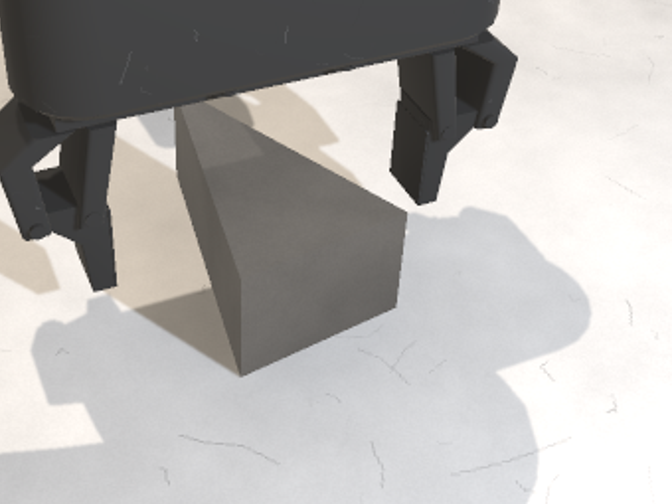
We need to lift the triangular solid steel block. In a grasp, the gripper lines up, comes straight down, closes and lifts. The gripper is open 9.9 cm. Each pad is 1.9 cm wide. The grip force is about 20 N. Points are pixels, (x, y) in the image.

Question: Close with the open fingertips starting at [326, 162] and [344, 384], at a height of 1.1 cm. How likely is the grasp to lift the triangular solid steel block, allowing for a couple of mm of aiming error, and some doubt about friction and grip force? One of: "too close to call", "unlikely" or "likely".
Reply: unlikely
